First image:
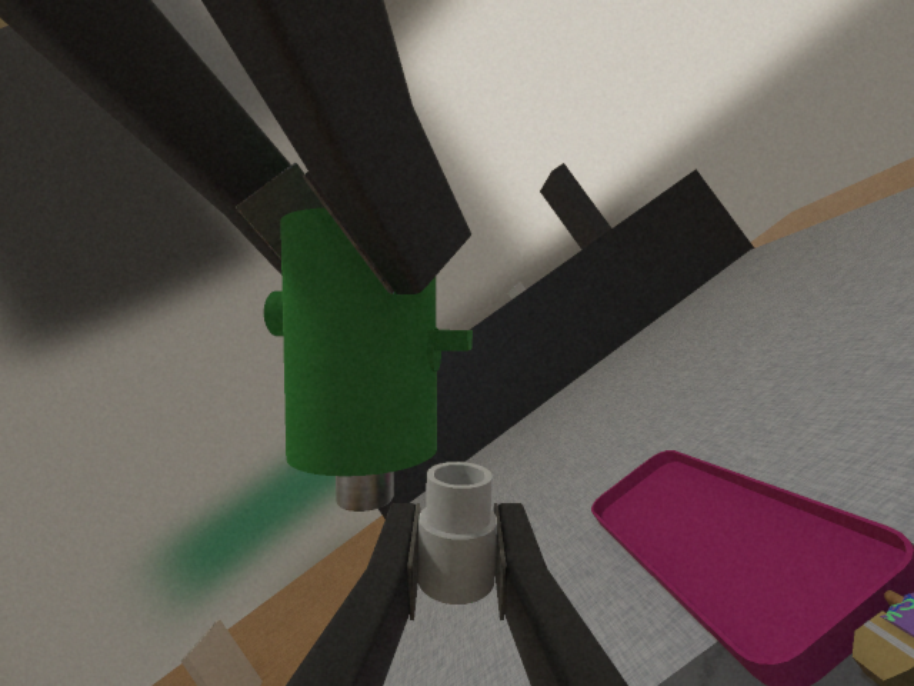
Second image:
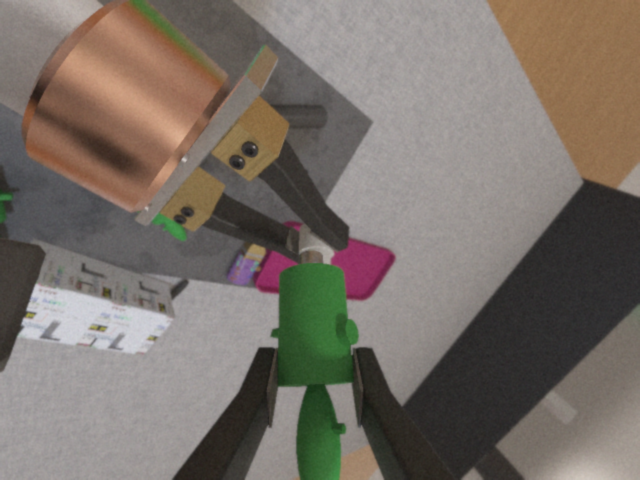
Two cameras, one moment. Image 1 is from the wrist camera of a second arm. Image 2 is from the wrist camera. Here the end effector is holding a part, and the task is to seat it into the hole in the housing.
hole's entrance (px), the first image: (459, 474)
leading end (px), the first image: (365, 499)
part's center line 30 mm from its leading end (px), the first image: (362, 325)
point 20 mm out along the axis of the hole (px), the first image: (462, 383)
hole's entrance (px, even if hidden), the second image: (316, 272)
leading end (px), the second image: (310, 255)
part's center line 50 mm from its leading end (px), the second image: (316, 396)
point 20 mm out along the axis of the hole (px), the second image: (315, 314)
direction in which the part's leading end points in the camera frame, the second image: [-0.05, -0.88, 0.47]
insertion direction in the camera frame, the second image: [0.00, -0.88, 0.48]
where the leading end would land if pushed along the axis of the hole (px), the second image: (310, 249)
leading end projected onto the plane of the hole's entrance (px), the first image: (364, 514)

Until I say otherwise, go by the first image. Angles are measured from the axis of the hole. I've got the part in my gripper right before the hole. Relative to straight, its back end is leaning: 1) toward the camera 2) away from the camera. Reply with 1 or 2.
2

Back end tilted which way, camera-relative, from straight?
Away from the camera.

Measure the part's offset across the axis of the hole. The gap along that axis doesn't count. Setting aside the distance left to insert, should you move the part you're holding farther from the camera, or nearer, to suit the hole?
Farther

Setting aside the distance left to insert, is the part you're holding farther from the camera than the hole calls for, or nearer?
Nearer

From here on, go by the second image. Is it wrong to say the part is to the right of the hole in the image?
Yes

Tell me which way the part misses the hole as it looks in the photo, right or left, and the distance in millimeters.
Left, 2.4 millimeters
